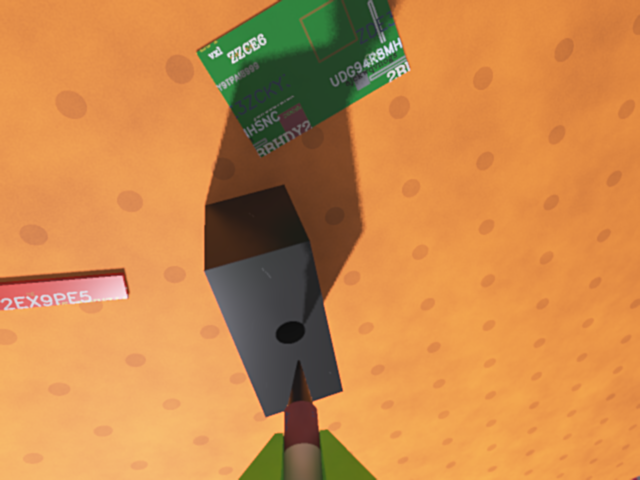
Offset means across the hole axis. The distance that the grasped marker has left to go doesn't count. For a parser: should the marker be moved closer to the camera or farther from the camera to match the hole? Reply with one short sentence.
It should be moved closer to the camera.
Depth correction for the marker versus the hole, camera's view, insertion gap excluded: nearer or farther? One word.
nearer
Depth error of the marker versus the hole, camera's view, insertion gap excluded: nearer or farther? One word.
farther
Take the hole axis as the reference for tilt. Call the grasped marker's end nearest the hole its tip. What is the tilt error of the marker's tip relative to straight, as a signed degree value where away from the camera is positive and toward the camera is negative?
+2°
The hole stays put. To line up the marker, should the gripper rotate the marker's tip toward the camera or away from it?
Rotate the tip 2° toward the camera.
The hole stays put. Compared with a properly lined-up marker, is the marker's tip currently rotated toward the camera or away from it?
The tip is rotated 2° away from the camera.
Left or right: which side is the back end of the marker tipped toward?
Left
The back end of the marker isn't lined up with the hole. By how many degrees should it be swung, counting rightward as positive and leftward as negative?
+10°
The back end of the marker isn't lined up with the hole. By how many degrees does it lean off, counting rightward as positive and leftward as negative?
-10°
